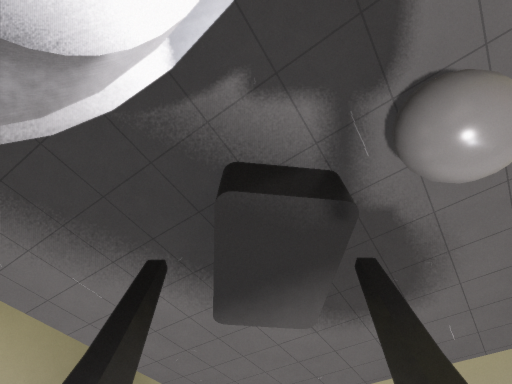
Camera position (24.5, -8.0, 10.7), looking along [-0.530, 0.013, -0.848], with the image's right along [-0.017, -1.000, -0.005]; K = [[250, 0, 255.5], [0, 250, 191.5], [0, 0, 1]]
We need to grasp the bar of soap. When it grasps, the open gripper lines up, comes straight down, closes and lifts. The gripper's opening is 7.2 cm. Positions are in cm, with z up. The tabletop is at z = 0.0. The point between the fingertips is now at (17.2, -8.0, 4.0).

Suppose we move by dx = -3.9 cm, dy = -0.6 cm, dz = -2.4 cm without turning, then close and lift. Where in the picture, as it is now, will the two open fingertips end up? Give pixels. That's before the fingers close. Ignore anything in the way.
(206, 279) and (338, 278)

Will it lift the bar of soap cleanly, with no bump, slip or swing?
Yes

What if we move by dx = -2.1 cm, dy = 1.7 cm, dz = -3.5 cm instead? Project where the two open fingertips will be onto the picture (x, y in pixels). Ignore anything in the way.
(162, 241) and (295, 239)

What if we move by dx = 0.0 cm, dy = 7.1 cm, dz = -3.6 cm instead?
(47, 210) and (189, 208)
